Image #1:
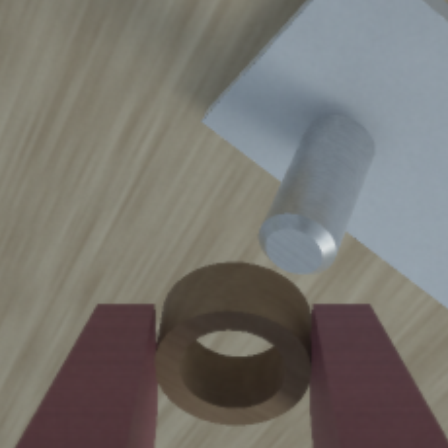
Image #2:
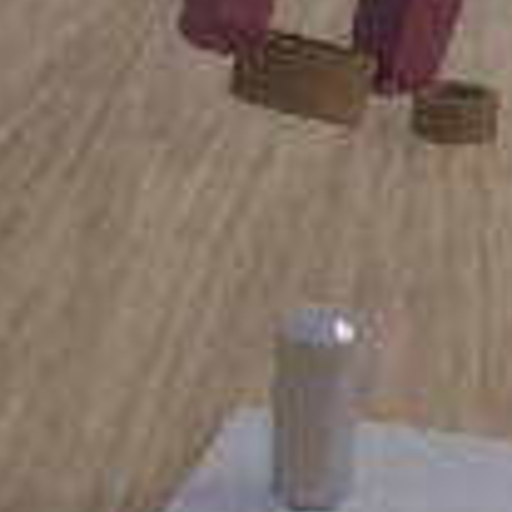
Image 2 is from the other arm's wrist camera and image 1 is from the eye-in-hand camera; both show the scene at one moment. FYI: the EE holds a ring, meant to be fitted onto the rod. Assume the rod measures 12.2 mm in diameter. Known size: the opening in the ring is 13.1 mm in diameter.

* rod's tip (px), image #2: (317, 314)
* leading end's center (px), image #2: (293, 108)
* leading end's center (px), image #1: (236, 319)
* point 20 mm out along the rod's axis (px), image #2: (322, 178)
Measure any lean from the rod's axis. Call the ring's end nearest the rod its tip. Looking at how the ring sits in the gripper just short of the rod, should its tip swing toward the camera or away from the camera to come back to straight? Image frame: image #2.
Its tip should swing 10° away from the camera.
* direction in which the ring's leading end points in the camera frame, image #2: [-0.26, 0.92, 0.30]
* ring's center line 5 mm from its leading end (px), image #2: (302, 73)
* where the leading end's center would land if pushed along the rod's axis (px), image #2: (287, 285)
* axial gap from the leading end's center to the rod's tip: 26.7 mm
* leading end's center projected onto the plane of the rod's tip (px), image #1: (294, 190)
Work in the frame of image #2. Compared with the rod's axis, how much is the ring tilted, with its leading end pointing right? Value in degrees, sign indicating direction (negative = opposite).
-12
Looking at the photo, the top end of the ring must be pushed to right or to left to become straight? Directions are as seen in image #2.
left
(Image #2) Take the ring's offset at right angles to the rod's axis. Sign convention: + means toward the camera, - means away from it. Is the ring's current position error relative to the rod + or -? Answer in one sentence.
The error is -.
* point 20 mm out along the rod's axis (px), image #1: (254, 345)
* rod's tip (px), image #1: (293, 251)
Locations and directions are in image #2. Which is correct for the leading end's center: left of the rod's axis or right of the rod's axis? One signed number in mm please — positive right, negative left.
-4.3
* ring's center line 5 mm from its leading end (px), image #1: (234, 345)
